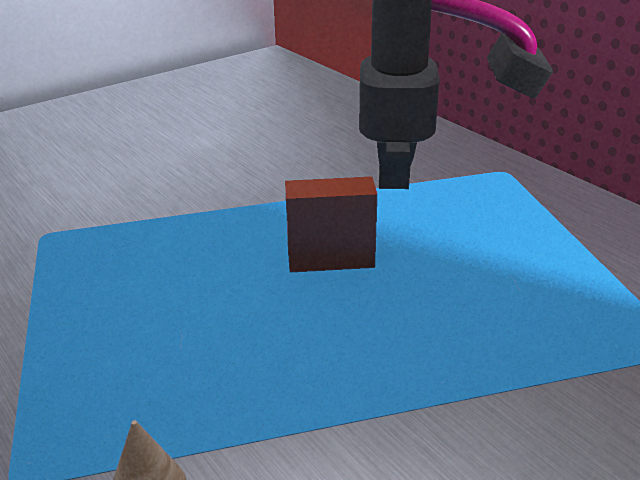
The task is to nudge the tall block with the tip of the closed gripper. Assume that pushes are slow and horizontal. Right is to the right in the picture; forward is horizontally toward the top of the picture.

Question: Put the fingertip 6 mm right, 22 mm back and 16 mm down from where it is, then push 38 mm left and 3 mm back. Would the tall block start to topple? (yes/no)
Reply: no
